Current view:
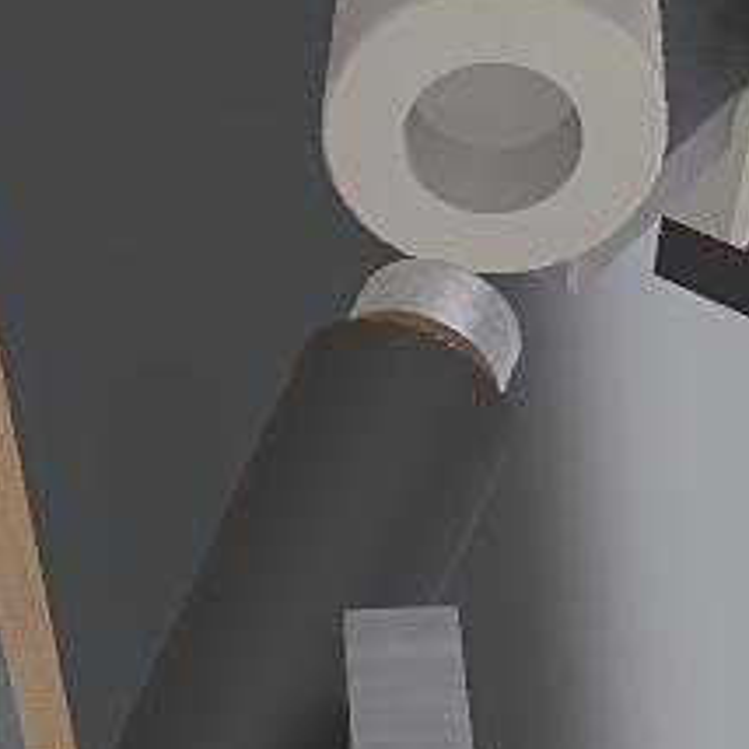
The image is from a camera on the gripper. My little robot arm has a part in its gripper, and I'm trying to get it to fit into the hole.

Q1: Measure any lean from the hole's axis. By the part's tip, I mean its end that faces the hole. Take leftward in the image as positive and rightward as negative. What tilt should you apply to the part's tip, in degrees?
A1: 17°
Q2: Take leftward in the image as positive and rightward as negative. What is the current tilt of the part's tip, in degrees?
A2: -17°
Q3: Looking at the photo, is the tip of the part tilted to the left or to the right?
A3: To the right.
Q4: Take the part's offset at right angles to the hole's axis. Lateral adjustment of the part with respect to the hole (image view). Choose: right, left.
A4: Right
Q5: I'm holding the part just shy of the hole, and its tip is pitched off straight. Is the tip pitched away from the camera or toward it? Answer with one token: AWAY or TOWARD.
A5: TOWARD
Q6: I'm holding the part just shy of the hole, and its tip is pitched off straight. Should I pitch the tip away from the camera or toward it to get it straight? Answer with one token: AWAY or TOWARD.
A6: AWAY
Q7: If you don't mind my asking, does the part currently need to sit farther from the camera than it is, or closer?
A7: closer
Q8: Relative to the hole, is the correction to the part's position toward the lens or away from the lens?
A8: Toward the lens
